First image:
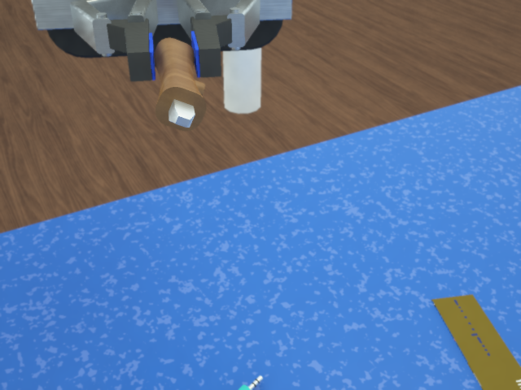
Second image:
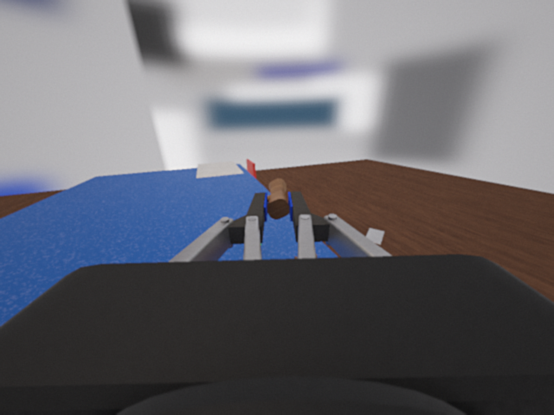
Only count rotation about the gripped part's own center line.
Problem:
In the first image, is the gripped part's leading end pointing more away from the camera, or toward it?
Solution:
toward
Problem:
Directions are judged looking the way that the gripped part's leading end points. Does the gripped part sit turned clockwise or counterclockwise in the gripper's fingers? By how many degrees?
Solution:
25° counterclockwise
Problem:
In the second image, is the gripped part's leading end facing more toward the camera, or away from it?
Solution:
away
